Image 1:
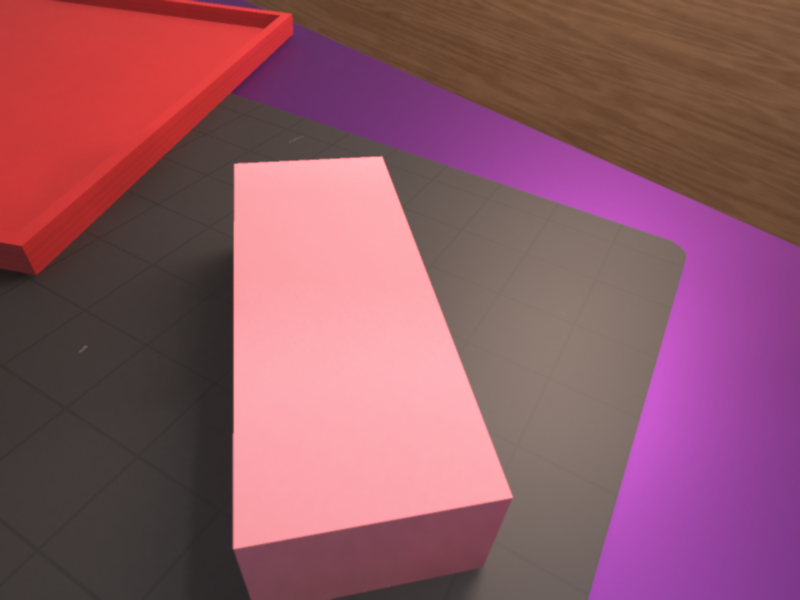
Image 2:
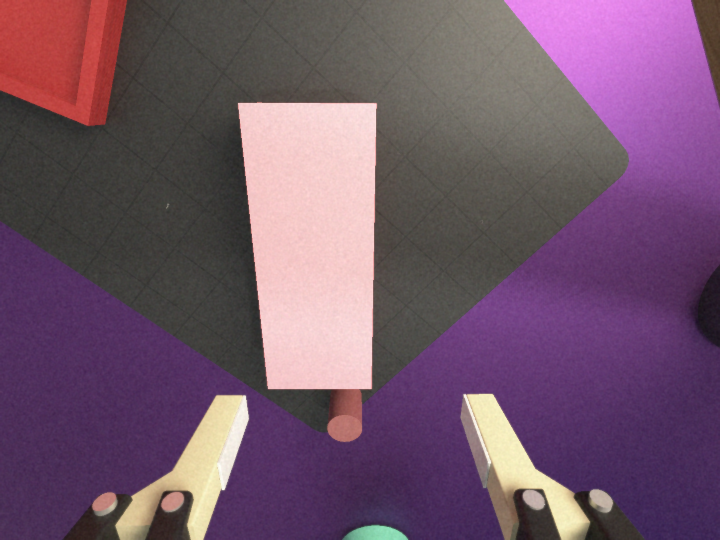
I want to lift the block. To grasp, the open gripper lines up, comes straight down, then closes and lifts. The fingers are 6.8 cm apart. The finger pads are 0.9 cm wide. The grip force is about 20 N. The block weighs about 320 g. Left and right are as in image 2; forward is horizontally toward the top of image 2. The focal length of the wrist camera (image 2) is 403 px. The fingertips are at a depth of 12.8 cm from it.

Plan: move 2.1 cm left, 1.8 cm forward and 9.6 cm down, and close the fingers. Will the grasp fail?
No.

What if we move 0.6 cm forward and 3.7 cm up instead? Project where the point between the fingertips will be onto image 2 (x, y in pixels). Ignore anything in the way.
[353, 502]

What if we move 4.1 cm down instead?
[355, 336]
